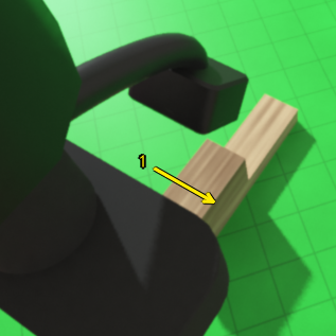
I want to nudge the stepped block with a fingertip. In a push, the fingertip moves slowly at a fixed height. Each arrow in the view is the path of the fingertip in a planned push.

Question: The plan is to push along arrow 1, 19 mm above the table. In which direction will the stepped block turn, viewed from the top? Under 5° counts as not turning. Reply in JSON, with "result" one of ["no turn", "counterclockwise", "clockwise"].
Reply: {"result": "counterclockwise"}
